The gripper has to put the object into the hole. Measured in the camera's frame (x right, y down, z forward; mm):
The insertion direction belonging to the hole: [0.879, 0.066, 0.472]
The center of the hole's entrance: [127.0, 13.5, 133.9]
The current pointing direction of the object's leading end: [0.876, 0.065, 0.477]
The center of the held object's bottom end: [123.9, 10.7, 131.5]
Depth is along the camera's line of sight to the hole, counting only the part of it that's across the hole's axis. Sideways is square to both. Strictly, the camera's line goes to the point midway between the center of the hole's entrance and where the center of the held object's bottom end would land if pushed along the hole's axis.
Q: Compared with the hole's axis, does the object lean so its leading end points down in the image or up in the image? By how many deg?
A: 0 degrees
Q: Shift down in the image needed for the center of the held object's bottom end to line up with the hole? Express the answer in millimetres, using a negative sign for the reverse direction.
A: +3
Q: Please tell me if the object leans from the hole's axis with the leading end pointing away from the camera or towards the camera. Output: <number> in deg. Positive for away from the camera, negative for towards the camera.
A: 0
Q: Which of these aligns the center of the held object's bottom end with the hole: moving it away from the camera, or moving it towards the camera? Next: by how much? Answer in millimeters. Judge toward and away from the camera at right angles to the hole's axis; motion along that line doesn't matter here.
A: away, 1 mm
